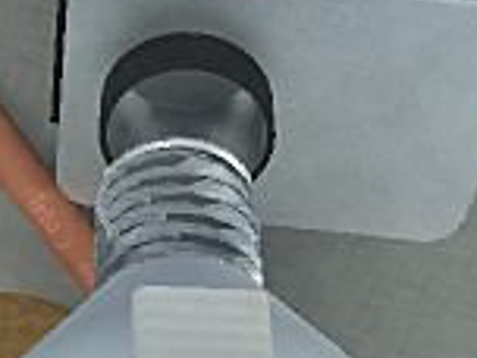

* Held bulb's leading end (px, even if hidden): x=176, y=194
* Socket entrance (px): x=187, y=138
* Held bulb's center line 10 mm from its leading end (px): x=177, y=238
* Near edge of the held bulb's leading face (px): x=176, y=137
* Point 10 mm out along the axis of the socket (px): x=187, y=176
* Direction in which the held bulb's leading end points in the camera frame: [-0.05, -0.78, 0.62]
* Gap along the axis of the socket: 14 mm
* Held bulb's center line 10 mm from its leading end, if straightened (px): x=176, y=236
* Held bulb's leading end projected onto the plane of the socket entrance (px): x=176, y=140

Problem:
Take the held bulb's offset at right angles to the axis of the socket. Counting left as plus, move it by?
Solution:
-2 mm
